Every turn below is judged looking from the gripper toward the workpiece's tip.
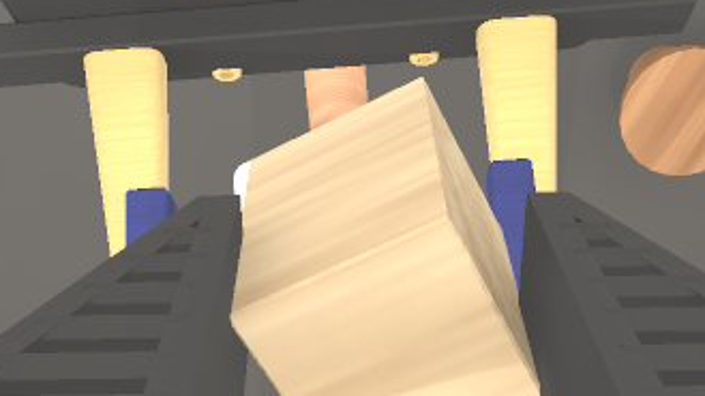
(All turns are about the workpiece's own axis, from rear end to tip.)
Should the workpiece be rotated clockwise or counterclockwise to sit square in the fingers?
Clockwise
